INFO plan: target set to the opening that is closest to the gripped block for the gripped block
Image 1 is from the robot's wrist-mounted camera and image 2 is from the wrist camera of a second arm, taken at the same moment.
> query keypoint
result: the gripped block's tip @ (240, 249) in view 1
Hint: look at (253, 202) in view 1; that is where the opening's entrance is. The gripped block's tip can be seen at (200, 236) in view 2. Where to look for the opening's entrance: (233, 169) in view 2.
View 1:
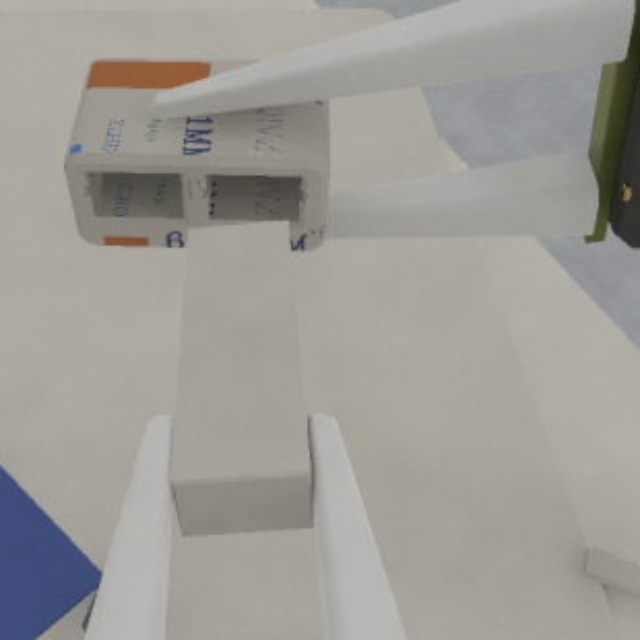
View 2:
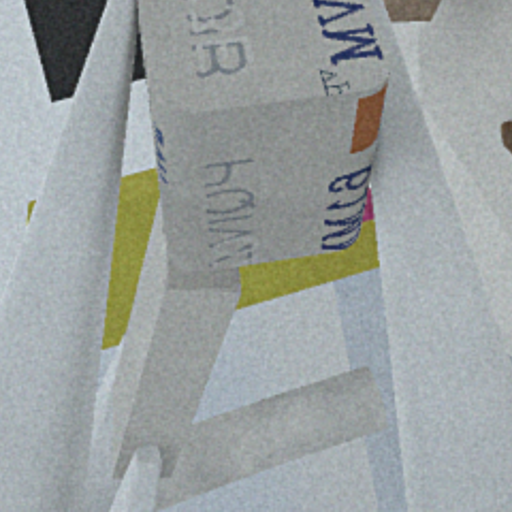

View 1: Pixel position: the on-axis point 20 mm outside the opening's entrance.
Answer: (249, 253)
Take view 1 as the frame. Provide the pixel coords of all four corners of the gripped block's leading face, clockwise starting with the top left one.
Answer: (190, 229), (286, 221), (289, 269), (197, 276)
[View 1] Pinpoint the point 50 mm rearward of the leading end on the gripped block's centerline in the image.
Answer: (242, 375)
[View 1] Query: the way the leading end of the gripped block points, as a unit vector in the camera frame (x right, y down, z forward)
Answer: [-0.01, -0.67, 0.74]
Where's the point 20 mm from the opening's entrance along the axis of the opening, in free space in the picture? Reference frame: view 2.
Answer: (233, 226)
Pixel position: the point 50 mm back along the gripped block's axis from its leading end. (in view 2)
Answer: (162, 358)
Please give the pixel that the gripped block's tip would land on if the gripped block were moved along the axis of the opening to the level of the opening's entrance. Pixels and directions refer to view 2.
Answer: (197, 165)
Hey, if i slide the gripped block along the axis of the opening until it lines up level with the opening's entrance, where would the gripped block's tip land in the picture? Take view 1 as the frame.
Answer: (245, 183)
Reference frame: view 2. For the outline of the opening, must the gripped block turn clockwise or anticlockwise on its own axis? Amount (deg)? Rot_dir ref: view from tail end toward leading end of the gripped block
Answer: clockwise, 5 degrees
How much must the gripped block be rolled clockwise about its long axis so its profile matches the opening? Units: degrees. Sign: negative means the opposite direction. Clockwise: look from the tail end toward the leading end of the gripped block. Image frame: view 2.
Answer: 5
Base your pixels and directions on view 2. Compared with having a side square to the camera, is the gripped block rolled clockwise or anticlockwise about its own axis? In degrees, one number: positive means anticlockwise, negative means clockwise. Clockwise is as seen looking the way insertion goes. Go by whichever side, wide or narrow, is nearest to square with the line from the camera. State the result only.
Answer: -17
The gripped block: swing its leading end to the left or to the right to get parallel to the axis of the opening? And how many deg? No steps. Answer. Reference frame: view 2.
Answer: left, 12 degrees
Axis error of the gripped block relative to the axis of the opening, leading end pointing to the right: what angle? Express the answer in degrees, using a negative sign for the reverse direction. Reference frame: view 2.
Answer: 12
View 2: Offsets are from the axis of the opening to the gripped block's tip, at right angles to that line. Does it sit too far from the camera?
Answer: Yes.
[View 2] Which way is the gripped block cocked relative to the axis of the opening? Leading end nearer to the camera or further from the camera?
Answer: further
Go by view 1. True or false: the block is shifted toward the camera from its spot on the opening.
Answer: True
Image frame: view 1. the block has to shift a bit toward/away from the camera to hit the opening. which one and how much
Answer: away, 6.3 mm
